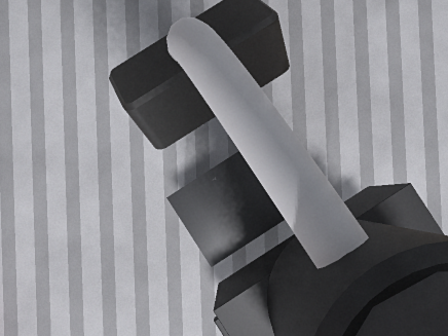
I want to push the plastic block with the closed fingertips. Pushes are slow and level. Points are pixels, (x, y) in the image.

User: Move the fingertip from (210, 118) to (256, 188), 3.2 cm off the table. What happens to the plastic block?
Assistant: It slides, and turns clockwise by about 35° (seen from above).
